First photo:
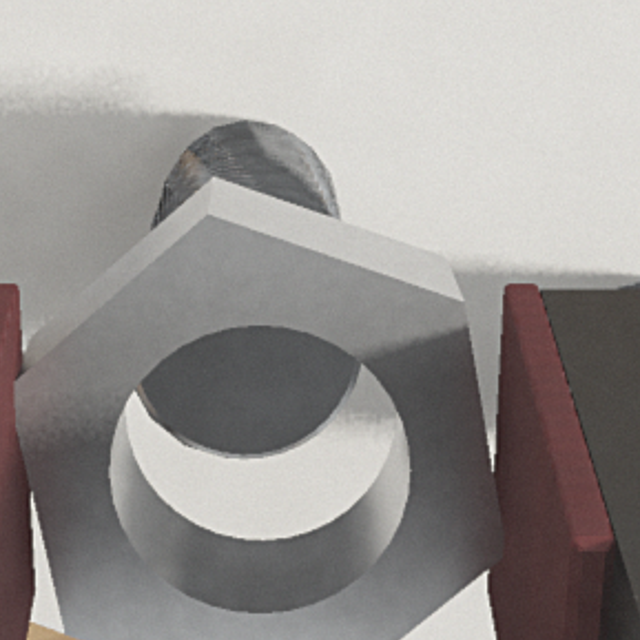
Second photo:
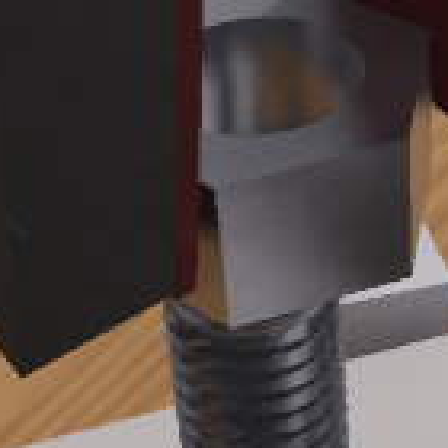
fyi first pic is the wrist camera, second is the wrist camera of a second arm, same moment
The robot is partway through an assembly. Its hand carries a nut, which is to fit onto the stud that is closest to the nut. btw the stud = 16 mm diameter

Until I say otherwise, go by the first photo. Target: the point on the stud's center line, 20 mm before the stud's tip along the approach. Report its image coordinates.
(242, 425)

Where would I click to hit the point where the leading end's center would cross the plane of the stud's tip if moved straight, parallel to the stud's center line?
(260, 383)

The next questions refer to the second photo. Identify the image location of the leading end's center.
(269, 209)

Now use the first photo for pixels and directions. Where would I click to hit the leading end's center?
(260, 410)

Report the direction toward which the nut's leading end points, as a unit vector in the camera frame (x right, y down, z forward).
[0.00, -0.30, 0.95]

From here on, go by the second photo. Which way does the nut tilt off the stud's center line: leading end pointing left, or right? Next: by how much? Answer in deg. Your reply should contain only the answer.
0°

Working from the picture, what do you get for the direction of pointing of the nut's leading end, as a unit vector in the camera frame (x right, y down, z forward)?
[0.06, 0.84, 0.54]

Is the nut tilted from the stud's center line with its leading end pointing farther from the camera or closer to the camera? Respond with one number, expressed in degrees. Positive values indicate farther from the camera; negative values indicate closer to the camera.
0

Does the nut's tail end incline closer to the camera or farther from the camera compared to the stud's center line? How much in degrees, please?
0°

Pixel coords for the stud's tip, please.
(248, 266)

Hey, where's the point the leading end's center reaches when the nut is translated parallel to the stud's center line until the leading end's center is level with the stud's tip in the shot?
(274, 275)

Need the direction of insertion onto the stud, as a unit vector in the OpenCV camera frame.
[0.06, 0.84, 0.54]

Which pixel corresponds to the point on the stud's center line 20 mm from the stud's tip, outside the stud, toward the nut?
(229, 73)

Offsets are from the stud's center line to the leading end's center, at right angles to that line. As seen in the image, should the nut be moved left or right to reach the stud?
Left

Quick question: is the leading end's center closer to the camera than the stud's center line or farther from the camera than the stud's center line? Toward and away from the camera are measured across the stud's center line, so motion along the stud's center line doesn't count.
Closer

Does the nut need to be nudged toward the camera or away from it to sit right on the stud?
Away from it

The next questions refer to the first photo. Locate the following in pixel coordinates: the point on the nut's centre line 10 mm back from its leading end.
(260, 454)

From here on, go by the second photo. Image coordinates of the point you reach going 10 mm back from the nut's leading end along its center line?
(260, 110)

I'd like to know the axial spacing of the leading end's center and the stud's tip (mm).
7.2 mm

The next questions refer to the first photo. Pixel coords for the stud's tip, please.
(244, 346)

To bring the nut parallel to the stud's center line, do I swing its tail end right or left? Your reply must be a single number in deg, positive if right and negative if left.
0

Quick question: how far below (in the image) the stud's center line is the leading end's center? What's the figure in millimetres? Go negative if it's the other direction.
2.4

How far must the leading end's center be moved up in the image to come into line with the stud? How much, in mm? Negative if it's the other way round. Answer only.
2.4
